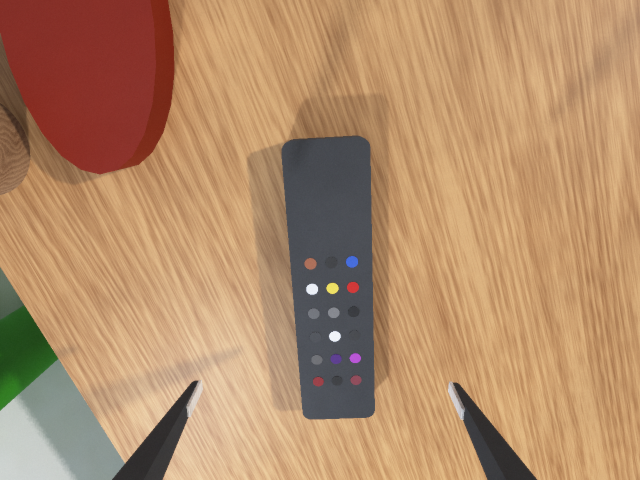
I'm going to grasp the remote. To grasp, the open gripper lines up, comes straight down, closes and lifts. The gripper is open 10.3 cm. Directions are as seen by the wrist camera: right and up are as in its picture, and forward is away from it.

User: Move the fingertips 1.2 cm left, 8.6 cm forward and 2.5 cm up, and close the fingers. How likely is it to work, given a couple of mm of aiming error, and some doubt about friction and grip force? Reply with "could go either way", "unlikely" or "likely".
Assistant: likely

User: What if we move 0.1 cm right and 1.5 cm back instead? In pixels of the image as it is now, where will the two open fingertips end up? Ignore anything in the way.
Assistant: [193, 398] and [463, 400]

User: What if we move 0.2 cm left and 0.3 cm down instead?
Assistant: [197, 392] and [442, 393]

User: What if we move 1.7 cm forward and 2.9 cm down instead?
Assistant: [213, 433] and [436, 435]

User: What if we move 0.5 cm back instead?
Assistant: [198, 389] and [452, 391]
